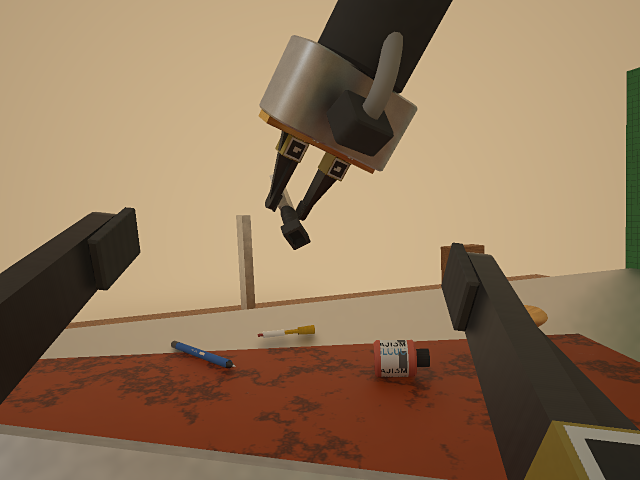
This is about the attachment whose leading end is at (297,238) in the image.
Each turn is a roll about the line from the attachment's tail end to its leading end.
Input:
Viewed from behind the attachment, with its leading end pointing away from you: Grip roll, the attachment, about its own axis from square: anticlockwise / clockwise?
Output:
anticlockwise
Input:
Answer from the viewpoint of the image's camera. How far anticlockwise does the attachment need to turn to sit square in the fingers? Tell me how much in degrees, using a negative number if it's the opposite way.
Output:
32
